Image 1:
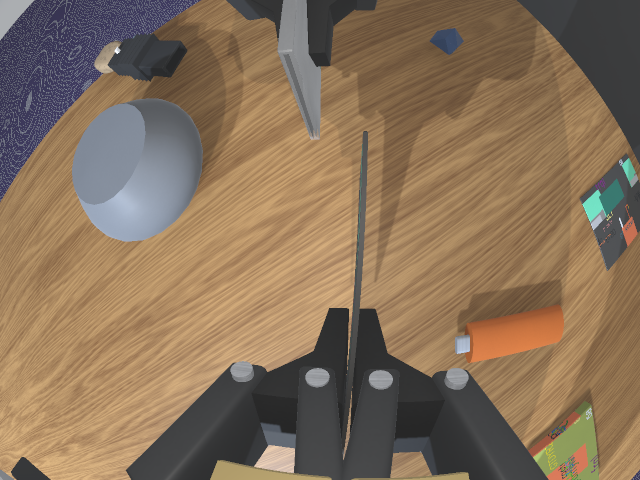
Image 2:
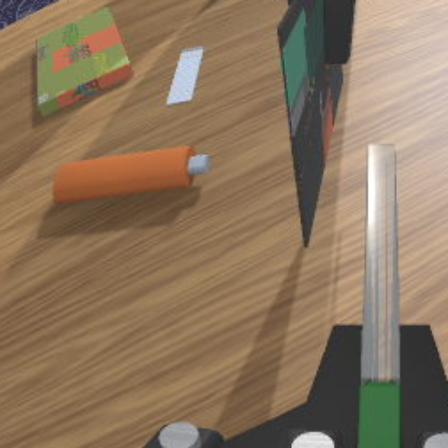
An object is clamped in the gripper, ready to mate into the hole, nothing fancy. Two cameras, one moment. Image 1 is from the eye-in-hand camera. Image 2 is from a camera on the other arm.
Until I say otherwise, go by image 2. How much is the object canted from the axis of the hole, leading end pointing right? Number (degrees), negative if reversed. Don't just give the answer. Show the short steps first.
Leading end at (293, 153)
50 mm back along its center line: (324, 53)
If it were straight, that would be at (315, 35)
The difference has a component of 10.0 px right
At about 3.59 px/mm, that's 10.0 / 3.59 = 2.8 mm
Its rear end leans asin(2.8 / 50) = 3° that way, so its leading end points left
Answer: -3

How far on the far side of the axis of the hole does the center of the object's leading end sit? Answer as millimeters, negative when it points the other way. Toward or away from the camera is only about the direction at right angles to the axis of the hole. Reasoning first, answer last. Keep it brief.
Image 2: leading end at (293, 153), hole at (382, 264)
Image 1: leading end at (362, 162), hole at (304, 106)
Let g be the gap along the axis, d the offset away from image 2's camera, and s the offset to the right in image 2
s ≈ -18.5 mm
In image 2 it looks 22.2 mm out along the axis: 0.8 g - 0.6 d - 0.07 s = 22.2
In image 1 it looks 14.2 mm out along the axis: 0.87 g + 0.47 d + 0.15 s = 14.2
Solving: g = 22.3 mm, d = -5.1 mm
Answer: -5.1

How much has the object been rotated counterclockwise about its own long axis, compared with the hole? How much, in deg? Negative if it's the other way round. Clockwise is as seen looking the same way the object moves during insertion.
0

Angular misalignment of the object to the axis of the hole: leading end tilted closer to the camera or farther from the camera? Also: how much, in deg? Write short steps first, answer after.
Leading end at (293, 153)
50 mm back along its center line: (324, 53)
If it were straight, that would be at (315, 35)
The difference has a component of 15.9 px farther from the camera
At about 3.09 px/mm, that's 15.9 / 3.09 = 5.1 mm
Its rear end leans asin(5.1 / 50) = 6° that way, so its leading end points closer to the camera
Answer: 6 deg closer

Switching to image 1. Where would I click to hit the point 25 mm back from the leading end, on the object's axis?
(358, 255)

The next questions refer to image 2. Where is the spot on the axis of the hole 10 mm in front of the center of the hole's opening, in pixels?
(382, 223)

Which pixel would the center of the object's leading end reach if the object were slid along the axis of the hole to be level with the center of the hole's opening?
(279, 238)

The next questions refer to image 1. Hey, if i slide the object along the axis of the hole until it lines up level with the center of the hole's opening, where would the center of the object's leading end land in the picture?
(360, 92)
